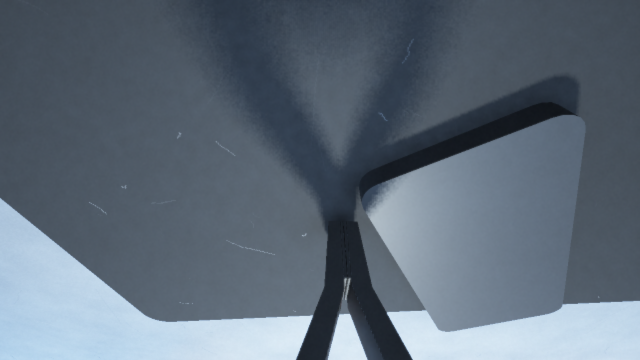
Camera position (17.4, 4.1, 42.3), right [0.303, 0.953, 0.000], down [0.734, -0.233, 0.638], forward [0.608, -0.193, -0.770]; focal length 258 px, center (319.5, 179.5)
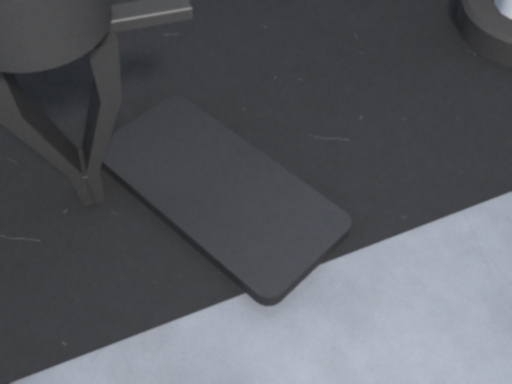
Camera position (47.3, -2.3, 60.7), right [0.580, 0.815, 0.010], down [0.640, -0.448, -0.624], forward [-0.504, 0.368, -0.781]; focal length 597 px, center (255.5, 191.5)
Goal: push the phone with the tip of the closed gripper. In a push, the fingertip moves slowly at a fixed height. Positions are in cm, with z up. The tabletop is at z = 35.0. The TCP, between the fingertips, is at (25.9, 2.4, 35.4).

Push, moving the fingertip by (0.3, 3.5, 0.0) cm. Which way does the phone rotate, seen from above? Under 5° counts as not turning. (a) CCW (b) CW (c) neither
b

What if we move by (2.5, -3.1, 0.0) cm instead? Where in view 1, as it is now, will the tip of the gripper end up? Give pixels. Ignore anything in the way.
(293, 276)

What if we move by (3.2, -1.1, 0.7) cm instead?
(337, 290)
